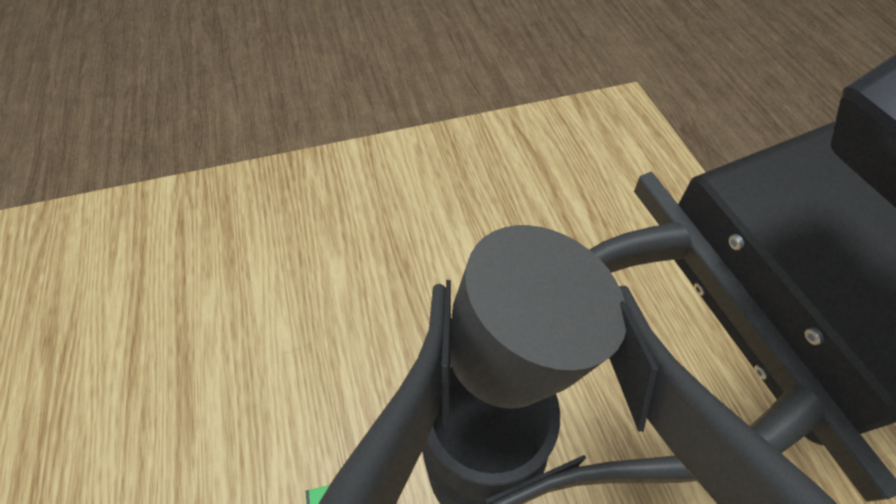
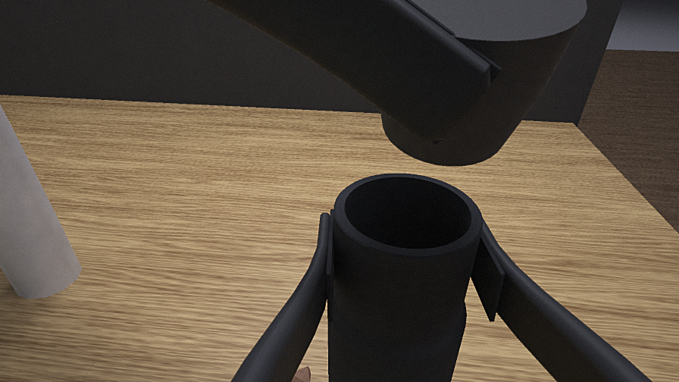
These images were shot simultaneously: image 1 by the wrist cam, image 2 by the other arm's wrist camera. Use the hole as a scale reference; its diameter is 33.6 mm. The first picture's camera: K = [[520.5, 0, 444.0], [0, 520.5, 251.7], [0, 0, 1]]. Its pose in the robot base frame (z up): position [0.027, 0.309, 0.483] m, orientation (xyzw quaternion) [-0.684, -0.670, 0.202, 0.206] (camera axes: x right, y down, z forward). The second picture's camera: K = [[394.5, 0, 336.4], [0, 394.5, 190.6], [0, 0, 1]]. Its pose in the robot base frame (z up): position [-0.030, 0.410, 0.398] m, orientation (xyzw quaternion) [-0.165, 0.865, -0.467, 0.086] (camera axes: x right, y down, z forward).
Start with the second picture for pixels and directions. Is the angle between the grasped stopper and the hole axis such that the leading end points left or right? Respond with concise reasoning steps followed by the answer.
Leading end at [442, 123]
20 mm back along its center line: [463, 39]
If it were straight, that would be at [457, 29]
The difference has a component of 6.2 px right
At about 5.36 px/mm, that's 6.2 / 5.36 = 1.2 mm
Its tail end leans asin(1.2 / 20) = 3° that way, so its leading end points left
So: Left
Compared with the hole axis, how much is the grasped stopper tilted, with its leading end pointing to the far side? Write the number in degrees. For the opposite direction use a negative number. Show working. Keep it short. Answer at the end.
If it were straight, the grasped stopper would be seen about 68° from end-on
It's seen about 53° from end-on
Its tail end leans 68 - 53 = 15° to the near side, so its leading end points to the far side
So: 15
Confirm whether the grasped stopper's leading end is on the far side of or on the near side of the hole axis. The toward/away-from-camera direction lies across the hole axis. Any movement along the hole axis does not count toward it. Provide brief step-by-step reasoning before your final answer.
The second picture: leading end at [442, 123], hole at [406, 208]
The first picture: leading end at [501, 354], hole at [490, 409]
Let g be the gap along the axis, d the offset away from the second picture's camera, and s the offset to the right in the second picture
s ≈ 5.8 mm
In the second picture it looks 19.8 mm out along the axis: 0.83 g + 0.56 d - 0.02 s = 19.8
In the first picture it looks 0.2 mm across the axis (right is positive): -0.93 d - 0.37 s = 0.2
Solving: g = 25.7 mm, d = -2.5 mm
So: Near side
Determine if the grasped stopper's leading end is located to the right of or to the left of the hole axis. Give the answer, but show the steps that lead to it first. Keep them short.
Leading end at [442, 123], hole at [406, 208]
Gap along the axis ≈ 25.7 mm
Pushed straight in, it lands at [428, 216]
Its miss has a component of 22.5 px right
Scale that way ≈ 3.87 px/mm
Offset = 22.5 / 3.87 = 5.8 mm
So: Right
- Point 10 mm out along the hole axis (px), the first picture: [492, 398]
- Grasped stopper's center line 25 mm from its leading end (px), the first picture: [540, 300]
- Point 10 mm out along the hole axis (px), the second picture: [410, 175]
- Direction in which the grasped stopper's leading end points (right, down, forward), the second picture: [0.01, 0.66, 0.75]
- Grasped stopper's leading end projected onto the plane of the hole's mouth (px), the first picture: [495, 388]
